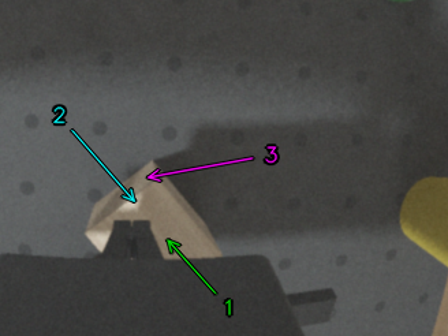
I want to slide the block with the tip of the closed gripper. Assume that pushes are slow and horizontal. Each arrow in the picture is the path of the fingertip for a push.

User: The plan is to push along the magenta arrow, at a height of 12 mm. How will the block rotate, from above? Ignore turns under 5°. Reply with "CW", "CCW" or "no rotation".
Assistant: CCW
